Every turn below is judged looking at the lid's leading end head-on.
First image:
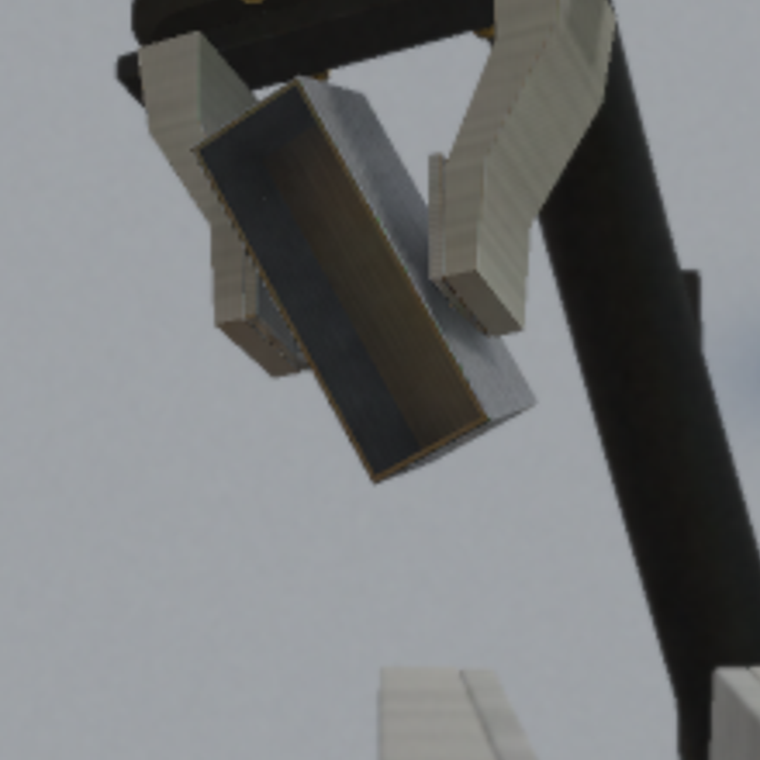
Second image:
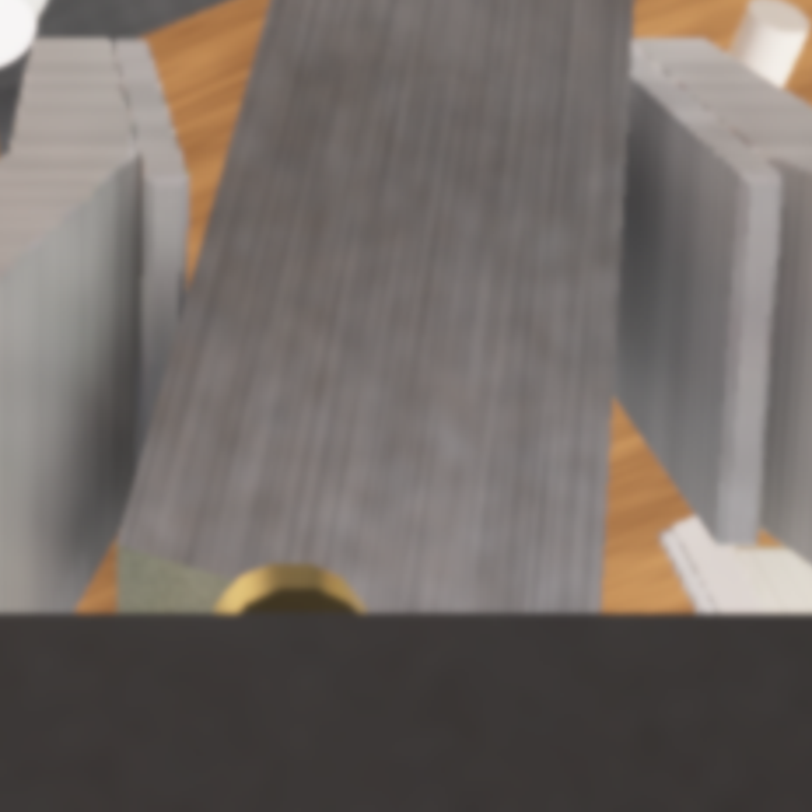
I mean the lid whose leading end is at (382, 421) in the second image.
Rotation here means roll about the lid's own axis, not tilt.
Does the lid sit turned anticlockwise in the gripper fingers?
yes

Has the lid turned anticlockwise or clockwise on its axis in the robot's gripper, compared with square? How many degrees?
19 degrees anticlockwise

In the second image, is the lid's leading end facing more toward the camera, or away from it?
away
